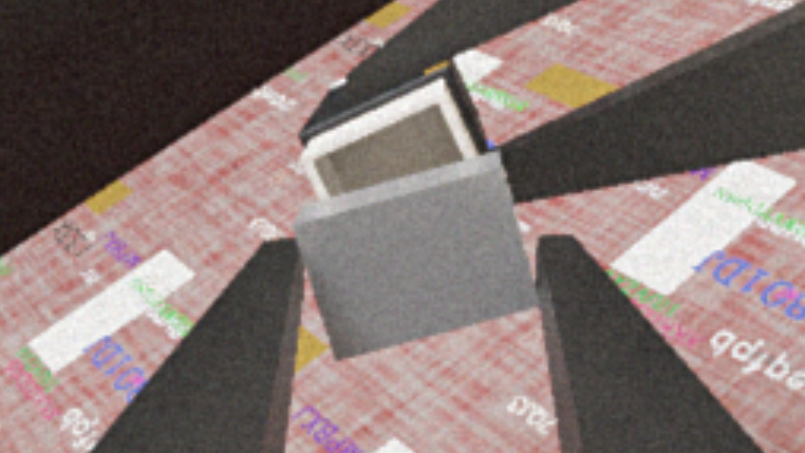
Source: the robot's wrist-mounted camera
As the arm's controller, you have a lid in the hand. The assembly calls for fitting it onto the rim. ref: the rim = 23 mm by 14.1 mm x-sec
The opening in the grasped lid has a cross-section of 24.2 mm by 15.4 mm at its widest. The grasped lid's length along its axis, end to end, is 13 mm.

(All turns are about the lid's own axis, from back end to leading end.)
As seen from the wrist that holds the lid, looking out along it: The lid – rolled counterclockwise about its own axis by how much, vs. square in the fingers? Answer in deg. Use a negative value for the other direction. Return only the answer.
16
